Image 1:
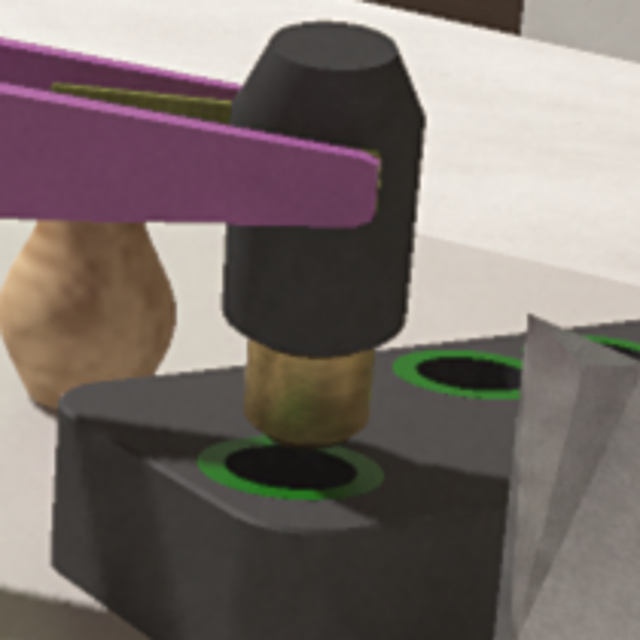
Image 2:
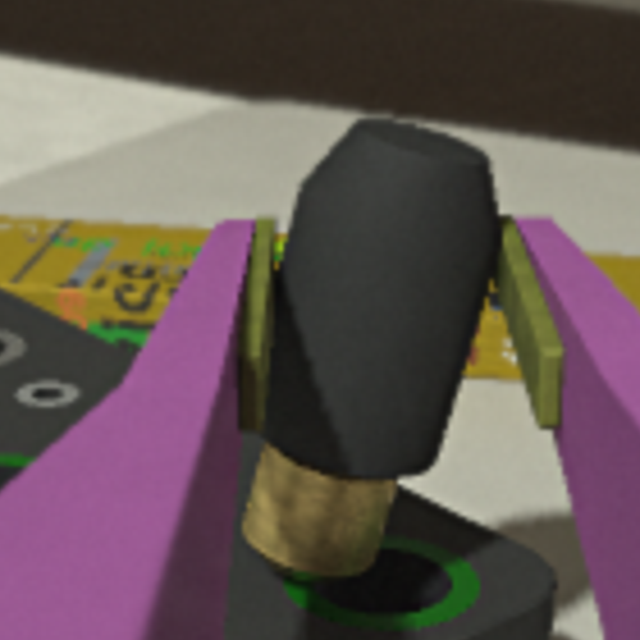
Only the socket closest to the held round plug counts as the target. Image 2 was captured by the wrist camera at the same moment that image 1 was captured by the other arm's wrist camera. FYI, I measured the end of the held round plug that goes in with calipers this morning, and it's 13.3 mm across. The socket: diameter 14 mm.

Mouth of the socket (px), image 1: (290, 468)
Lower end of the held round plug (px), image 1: (305, 427)
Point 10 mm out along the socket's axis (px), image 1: (298, 375)
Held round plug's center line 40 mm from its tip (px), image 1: (331, 73)
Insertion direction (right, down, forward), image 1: [-0.08, 0.93, 0.35]
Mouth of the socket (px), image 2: (381, 580)
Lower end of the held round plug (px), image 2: (303, 558)
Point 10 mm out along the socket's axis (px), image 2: (386, 489)
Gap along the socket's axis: 2.0 mm
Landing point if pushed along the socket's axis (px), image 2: (303, 576)
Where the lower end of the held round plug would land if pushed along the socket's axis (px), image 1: (303, 445)
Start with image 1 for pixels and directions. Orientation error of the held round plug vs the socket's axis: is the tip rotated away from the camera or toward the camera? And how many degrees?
Away, 12.5°
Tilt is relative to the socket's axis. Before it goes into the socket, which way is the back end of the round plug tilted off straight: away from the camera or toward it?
The back end is tilted 12.5° toward the camera.
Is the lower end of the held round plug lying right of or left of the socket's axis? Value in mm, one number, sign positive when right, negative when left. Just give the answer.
1.2
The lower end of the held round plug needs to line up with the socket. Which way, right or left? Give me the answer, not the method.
Left
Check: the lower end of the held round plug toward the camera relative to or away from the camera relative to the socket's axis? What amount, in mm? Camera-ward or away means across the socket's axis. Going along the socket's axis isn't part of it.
Away, 7.6 mm
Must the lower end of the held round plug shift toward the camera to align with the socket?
Yes
